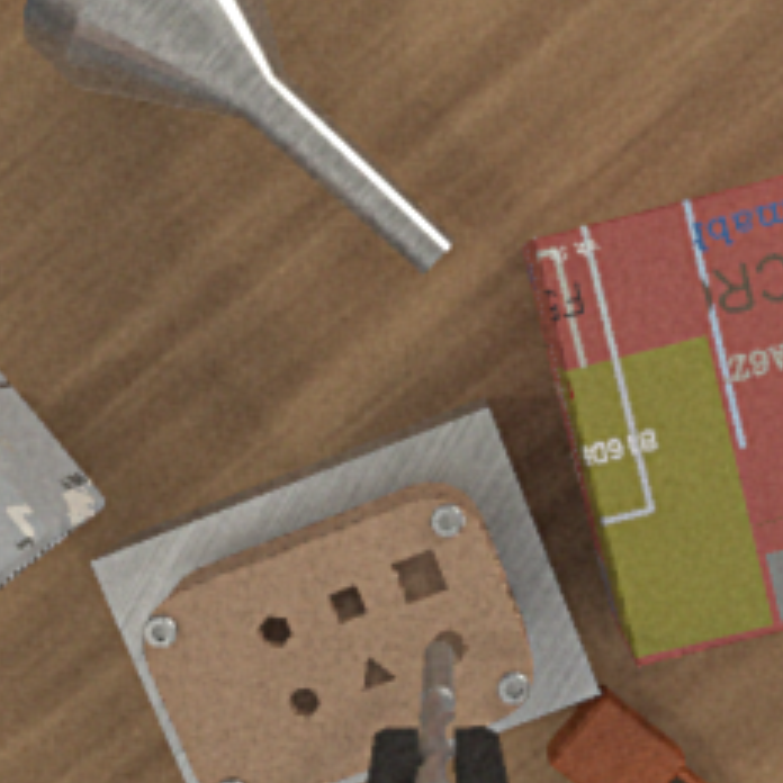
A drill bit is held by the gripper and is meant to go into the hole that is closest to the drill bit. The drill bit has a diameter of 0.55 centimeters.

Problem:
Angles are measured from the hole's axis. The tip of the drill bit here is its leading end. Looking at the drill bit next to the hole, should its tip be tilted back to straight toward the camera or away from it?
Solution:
Its tip should be tilted back toward the camera.
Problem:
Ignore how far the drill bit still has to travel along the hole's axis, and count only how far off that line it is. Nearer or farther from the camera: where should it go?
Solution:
farther
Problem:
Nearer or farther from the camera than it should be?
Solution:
nearer
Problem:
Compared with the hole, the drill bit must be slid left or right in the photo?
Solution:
Right
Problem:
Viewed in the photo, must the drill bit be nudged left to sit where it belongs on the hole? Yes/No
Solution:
No
